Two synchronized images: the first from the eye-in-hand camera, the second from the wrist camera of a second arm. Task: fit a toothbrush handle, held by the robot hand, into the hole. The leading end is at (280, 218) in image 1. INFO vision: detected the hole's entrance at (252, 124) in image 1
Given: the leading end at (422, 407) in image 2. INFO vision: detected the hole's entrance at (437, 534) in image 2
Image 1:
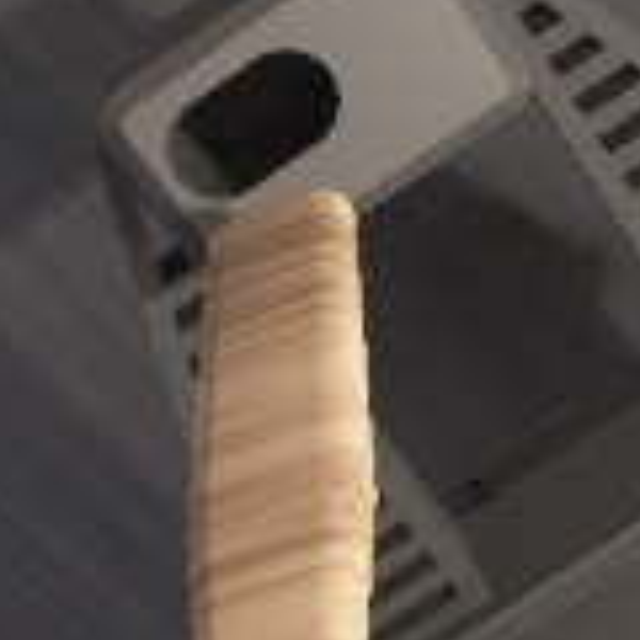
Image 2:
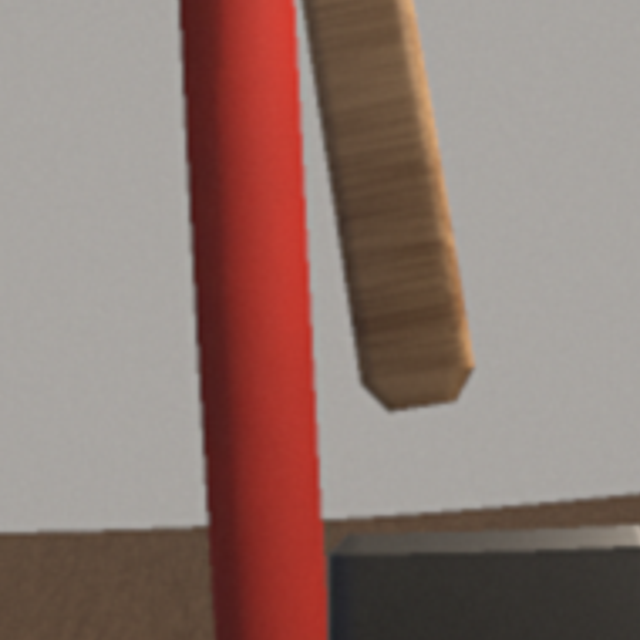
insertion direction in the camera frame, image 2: [0.00, 0.96, -0.29]
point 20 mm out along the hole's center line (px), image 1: (258, 159)

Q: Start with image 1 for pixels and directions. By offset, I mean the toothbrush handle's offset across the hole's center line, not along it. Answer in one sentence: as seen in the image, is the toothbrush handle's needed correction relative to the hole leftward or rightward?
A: Its needed correction is leftward.

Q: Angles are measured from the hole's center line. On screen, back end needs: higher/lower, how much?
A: Higher, 11°
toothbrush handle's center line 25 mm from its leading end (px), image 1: (280, 327)
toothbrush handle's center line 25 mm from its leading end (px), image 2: (391, 214)

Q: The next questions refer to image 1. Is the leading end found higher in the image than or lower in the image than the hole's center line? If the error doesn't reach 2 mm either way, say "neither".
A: lower

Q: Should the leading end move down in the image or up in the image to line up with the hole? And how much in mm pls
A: 6.8 mm up

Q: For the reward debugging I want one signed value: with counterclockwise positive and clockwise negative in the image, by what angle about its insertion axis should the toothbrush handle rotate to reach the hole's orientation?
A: 12°

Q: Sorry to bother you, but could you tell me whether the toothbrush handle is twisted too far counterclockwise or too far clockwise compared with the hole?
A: Clockwise
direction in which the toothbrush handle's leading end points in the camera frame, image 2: [0.15, 0.98, -0.16]

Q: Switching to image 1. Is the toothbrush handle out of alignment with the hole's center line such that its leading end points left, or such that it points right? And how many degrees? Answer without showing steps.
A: 2° right
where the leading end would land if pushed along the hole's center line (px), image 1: (274, 186)
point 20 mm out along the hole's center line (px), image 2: (434, 383)
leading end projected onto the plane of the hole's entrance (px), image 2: (423, 533)

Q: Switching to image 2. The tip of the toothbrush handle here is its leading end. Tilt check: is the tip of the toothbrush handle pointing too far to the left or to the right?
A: right

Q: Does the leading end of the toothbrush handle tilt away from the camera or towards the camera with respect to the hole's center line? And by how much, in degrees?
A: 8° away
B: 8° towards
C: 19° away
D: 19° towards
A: A

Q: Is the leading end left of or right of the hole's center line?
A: left

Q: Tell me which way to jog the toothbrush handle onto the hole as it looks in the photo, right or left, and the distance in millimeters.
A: Right, 1.7 millimeters
